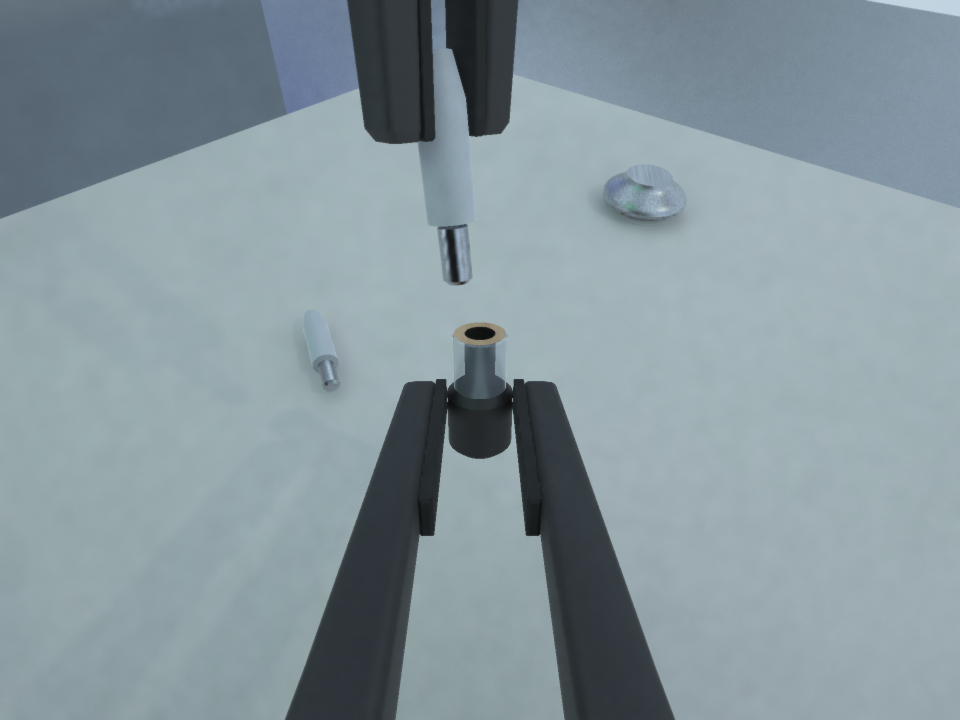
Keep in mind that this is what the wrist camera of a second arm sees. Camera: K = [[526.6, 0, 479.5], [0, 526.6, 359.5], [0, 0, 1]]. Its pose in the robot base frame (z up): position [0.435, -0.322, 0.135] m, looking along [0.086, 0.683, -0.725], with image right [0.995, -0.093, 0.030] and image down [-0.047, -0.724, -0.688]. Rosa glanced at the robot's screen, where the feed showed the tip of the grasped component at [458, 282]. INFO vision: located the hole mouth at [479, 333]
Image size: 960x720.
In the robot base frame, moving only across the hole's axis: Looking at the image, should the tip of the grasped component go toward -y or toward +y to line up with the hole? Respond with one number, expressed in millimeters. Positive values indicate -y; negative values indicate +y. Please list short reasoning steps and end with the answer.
Move to the right ≈ 4.0 mm, along [1.00, -0.07, 0.02]
Move away from the viewer ≈ 2.3 mm, along [0.08, 0.95, -0.31]
y: 4.0 × -0.07 + 2.3 × 0.95 = 1.9 mm
So: -1.9
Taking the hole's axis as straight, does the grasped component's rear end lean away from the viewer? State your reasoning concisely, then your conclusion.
If it were straight, the grasped component would be seen about 70° from end-on
It's seen about 75° from end-on
Its rear end leans 75 - 70 = 5° away from the viewer, so its tip points toward the viewer
So: Yes
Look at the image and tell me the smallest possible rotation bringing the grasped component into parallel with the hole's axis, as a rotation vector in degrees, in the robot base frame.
[5, 4, -1]
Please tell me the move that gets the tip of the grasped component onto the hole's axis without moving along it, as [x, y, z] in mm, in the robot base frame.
[4.2, 1.9, -0.6]
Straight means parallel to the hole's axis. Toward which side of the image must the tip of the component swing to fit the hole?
Left
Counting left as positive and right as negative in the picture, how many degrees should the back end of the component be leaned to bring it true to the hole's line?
-5°
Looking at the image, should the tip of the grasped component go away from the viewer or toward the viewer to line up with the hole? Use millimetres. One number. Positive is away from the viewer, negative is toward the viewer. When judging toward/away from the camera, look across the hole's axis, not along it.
2.3
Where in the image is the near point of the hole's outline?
[480, 340]
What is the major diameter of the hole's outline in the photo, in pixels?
31
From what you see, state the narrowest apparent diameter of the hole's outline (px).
14
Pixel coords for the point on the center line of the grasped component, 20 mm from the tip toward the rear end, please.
[446, 167]
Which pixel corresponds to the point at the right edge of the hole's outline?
[495, 333]
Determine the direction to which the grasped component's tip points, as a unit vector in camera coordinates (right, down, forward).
[0.08, 0.91, 0.40]
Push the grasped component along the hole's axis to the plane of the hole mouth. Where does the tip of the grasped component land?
[459, 338]
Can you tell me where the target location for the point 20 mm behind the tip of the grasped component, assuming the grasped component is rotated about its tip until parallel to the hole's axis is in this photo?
[455, 168]
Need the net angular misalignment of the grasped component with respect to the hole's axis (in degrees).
7
